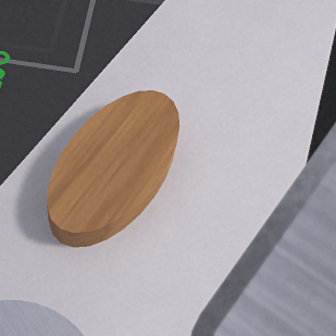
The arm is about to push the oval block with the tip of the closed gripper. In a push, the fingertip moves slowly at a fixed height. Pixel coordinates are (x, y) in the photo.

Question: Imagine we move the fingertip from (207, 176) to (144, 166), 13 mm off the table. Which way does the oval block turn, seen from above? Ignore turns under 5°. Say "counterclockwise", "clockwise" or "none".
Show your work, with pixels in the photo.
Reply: In the photo, it goes mostly left.
The center of mass is at (114, 165).
The push's line passes through the center of mass.
Pushing left, through the center of mass, slides it with almost no turn.
Answer: none
